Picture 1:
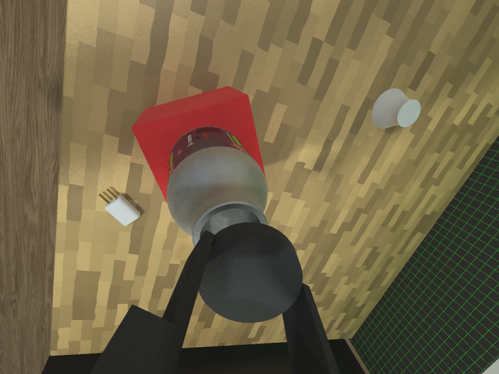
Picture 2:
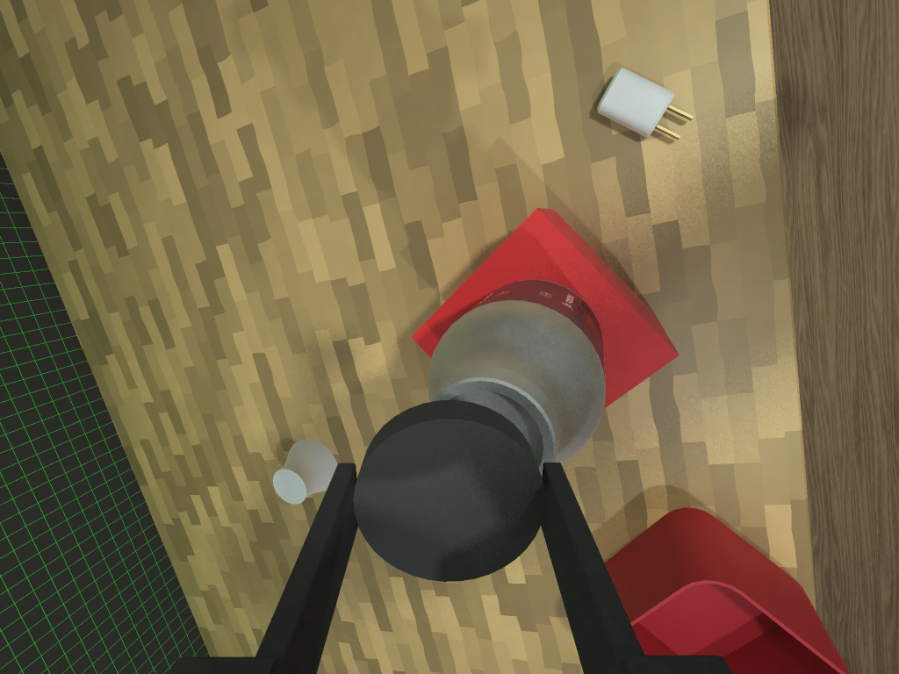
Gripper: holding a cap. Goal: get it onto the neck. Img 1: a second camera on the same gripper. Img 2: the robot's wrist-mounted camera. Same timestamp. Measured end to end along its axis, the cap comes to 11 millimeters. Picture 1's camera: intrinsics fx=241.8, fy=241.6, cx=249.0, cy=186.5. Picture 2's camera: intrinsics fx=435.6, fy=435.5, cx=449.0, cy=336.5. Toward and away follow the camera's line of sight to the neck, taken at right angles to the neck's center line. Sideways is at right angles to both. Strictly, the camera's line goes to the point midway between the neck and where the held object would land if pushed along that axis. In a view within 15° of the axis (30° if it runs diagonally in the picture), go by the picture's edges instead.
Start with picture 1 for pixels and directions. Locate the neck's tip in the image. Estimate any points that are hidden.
[231, 235]
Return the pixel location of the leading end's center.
[249, 266]
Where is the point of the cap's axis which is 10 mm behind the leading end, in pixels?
[249, 278]
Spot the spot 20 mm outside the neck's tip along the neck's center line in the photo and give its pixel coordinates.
[239, 258]
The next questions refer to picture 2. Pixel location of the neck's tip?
[486, 442]
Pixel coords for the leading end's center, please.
[449, 479]
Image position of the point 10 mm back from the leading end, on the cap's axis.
[449, 502]
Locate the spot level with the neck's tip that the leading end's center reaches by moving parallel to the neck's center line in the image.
[471, 440]
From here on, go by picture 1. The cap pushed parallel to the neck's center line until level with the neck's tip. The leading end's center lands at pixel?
[239, 238]
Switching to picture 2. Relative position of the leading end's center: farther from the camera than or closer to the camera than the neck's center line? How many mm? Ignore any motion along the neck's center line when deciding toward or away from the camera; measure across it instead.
farther, 2 mm
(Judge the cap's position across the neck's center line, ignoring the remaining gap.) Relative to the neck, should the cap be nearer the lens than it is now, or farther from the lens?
Nearer
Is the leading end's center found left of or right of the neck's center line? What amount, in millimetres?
left, 5 mm
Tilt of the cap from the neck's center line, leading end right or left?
left
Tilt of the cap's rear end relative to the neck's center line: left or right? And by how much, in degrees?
right, 17°
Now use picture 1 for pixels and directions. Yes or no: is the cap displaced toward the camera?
No
